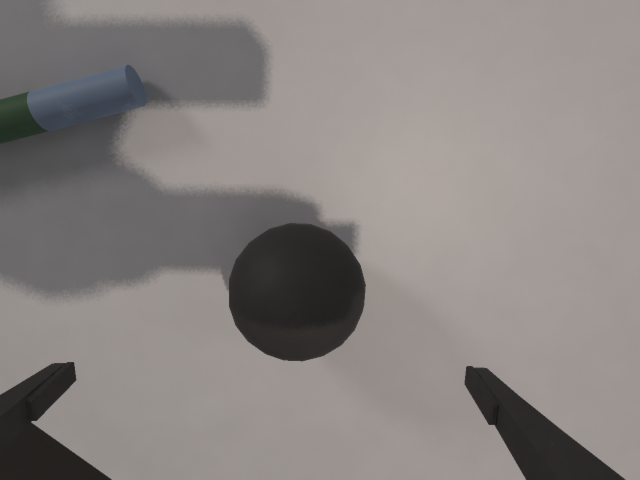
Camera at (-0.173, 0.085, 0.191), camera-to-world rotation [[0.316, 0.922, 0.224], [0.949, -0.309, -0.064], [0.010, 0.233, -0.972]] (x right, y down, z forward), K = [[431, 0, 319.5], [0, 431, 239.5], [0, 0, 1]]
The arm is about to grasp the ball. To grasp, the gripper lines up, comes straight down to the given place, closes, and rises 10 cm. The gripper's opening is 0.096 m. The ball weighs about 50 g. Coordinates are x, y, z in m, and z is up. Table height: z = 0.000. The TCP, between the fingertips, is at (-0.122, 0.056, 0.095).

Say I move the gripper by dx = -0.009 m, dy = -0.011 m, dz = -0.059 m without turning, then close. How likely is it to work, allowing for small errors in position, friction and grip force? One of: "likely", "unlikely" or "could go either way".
could go either way

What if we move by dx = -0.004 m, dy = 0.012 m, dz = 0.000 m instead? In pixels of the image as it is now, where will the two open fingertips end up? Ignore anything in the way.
(114, 341) and (508, 346)

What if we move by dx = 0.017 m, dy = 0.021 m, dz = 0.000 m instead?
(183, 403) and (562, 407)

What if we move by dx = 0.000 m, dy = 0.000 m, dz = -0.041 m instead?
(142, 306) and (423, 309)

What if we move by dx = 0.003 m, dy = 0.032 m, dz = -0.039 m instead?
(233, 288) and (522, 292)
